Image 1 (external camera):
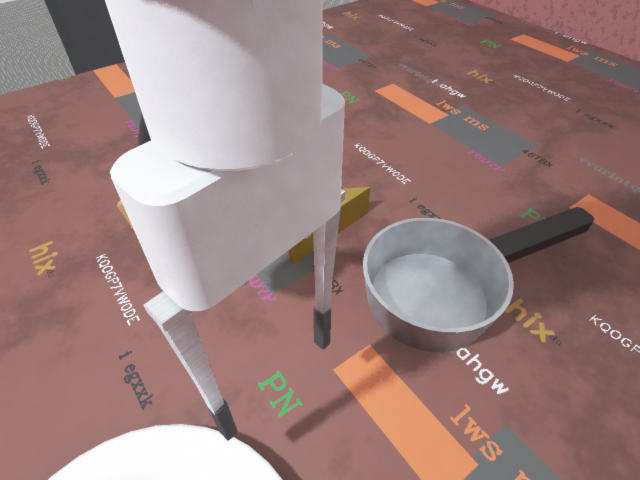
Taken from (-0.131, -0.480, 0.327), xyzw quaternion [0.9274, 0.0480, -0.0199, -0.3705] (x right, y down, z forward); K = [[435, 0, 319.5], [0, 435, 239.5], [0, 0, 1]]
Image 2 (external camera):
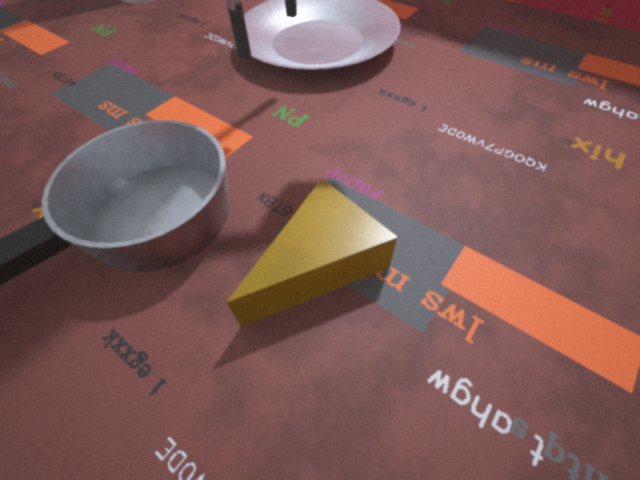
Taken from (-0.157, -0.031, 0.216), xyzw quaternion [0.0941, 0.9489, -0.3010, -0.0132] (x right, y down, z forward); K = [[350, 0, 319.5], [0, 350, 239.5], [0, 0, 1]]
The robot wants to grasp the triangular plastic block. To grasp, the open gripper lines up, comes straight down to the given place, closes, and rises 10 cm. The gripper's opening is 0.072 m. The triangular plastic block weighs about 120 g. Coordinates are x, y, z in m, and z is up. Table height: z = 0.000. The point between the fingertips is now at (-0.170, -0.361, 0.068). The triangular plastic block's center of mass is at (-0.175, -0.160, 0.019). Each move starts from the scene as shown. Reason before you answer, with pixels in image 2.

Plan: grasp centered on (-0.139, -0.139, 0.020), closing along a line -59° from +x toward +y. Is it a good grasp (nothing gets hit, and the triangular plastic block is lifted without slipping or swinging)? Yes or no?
Open fingertips: (237, 251) and (307, 326)
Their height above the table: 0.020 m
Way in: clear.
The fingers overlap it by 0.017 m from their tips.
Width at the pads: 0.020 m
Once gripped, the pads press on it about 20° from head-on.
Weight: about 120 g
Center of mass: (319, 250), 0.041 m horizontally from the middle of where it's gripped
The pads can hold that.
Answer: Yes

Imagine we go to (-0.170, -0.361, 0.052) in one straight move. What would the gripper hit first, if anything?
Path of the gripper's tip: (270, 34) to (272, 53)
Height above the table: 0.068 m to 0.052 m
Nothing is in the way.
Answer: Nothing

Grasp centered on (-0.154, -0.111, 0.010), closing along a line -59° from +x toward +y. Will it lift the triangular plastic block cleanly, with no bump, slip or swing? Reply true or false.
Open fingertips: (266, 290) and (343, 374)
Their height above the table: 0.010 m
Way in: a finger hits the triangular plastic block at (252, 272).
Answer: false

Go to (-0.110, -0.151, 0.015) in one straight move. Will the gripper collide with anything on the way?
Path of the gripper's tip: (270, 34) to (224, 280)
Height above the table: 0.068 m to 0.015 m
After 0.106 m, a finger hits the pan at (220, 161).
Answer: Yes

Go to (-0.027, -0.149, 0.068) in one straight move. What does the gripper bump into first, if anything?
Path of the gripper's tip: (270, 34) to (35, 264)
Height above the table: 0.068 m to 0.068 m
Nothing is in the way.
Answer: Nothing
